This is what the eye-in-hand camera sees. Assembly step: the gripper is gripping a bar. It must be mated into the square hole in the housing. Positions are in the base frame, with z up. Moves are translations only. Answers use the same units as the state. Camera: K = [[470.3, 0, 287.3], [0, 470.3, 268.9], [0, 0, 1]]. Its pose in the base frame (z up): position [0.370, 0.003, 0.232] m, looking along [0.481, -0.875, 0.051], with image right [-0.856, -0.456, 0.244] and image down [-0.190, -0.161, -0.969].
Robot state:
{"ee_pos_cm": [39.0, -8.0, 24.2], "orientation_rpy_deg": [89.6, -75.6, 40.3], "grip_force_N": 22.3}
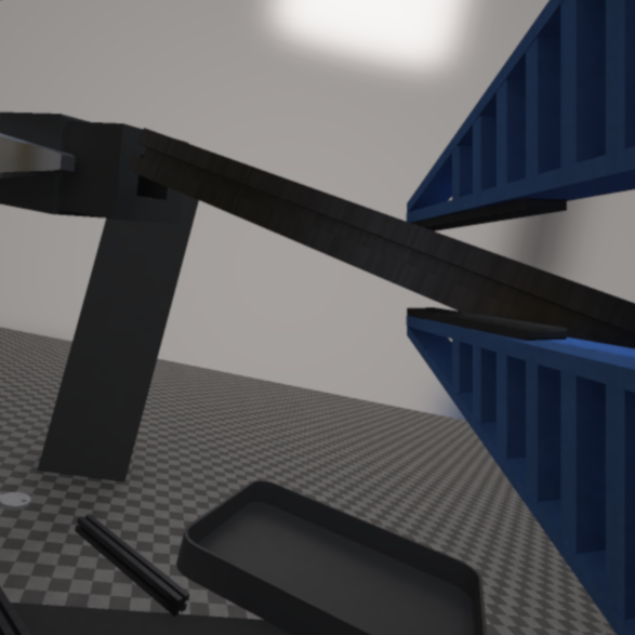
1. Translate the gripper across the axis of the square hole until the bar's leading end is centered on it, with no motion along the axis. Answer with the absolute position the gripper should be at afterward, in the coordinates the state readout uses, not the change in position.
[39.0, -9.1, 24.0]
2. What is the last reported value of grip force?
22.3 N
